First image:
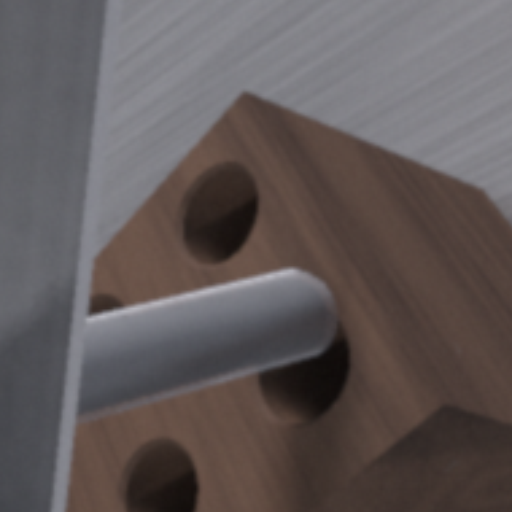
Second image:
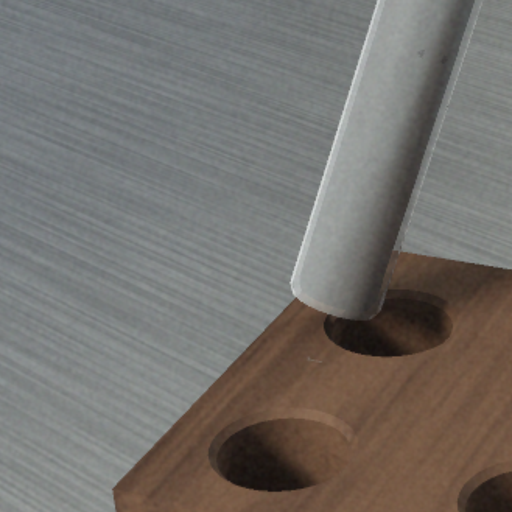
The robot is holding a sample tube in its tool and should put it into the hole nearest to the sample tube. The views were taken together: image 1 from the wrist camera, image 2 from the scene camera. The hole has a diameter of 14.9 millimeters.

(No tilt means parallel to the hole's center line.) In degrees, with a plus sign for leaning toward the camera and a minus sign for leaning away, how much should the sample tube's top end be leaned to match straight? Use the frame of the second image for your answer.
+13°
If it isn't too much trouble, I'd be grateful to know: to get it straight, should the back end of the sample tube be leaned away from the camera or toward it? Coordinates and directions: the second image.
Toward
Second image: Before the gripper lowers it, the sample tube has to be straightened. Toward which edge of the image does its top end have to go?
Left
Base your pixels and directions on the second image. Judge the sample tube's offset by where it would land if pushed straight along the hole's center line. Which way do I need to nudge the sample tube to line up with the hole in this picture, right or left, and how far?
Right, 7 mm
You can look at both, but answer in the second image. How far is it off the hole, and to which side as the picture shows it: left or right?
7 mm to the left
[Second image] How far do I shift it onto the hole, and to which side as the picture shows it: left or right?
7 mm to the right
